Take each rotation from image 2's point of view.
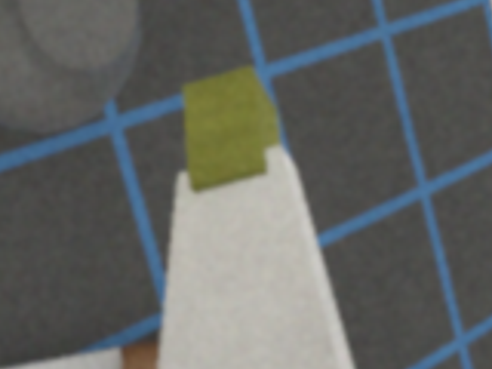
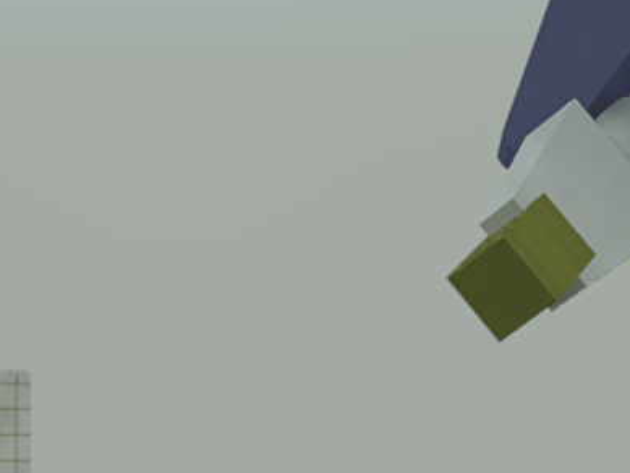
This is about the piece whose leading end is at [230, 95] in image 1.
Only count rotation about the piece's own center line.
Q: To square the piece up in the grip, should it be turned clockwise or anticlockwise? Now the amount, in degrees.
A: anticlockwise, 19.3 degrees
